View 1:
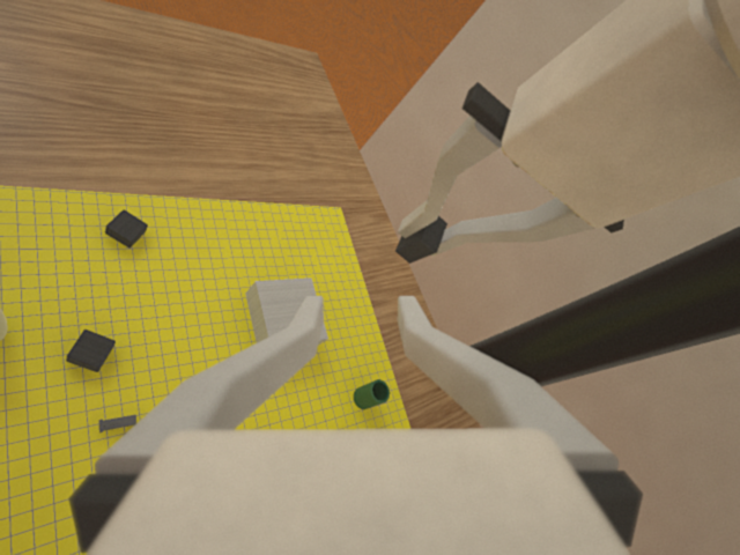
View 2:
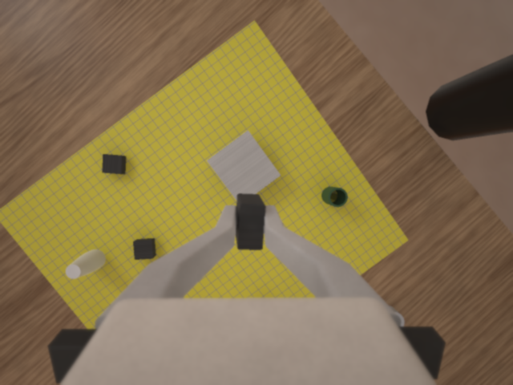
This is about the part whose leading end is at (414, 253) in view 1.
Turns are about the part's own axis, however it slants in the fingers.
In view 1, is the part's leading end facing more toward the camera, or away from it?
toward

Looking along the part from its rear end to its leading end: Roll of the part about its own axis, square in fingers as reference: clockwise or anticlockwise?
anticlockwise

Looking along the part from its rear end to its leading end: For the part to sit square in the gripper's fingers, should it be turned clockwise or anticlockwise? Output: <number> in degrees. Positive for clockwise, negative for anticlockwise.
6

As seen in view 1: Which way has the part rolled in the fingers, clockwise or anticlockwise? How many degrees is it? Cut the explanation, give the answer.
clockwise, 6°

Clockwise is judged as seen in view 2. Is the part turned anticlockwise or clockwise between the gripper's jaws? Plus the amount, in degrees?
anticlockwise, 6°
